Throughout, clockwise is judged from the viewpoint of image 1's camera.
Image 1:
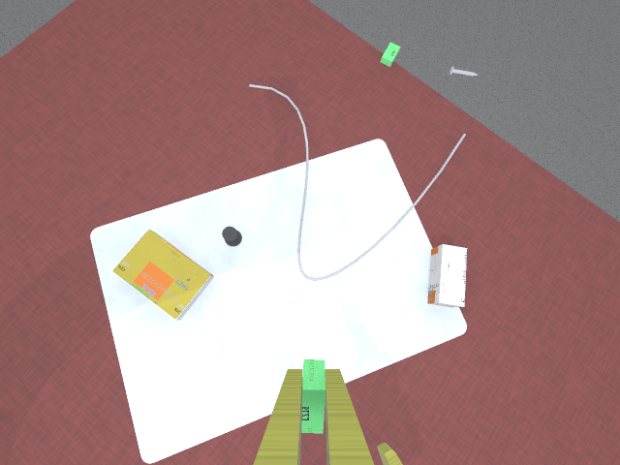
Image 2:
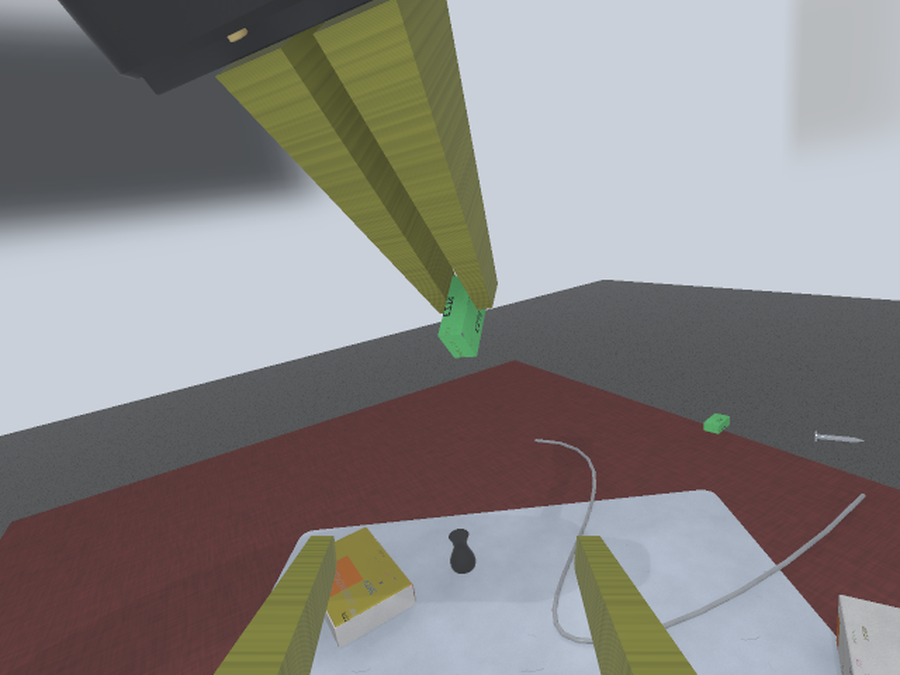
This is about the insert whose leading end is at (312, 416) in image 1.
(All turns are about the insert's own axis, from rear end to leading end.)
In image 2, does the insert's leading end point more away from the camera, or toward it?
Toward
